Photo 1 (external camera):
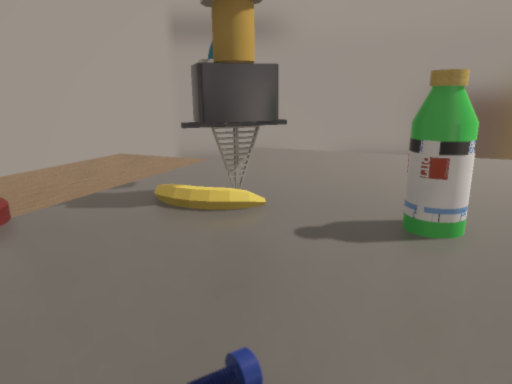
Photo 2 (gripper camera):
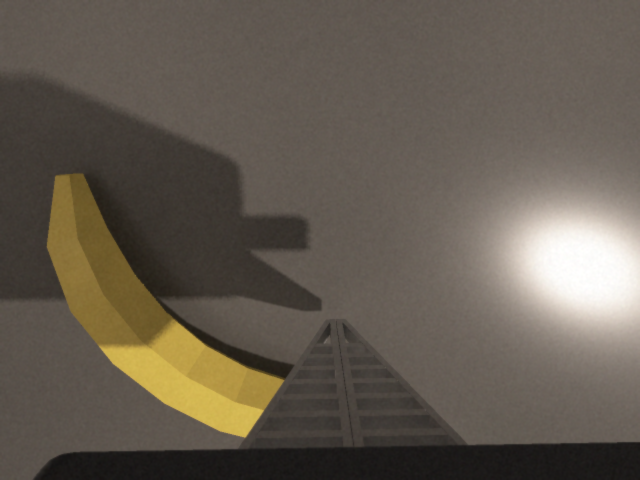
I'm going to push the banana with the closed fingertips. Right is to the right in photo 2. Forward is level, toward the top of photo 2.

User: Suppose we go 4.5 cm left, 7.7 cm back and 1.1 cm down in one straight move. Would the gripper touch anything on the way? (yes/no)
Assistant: yes
